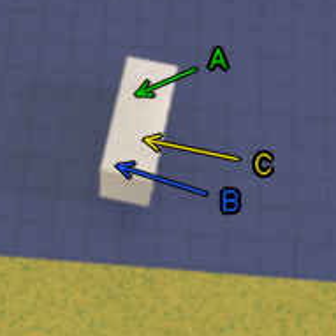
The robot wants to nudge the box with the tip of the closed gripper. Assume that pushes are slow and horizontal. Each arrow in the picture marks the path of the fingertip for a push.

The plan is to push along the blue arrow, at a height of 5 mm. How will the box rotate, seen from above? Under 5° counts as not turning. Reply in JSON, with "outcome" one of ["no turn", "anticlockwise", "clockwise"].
{"outcome": "clockwise"}
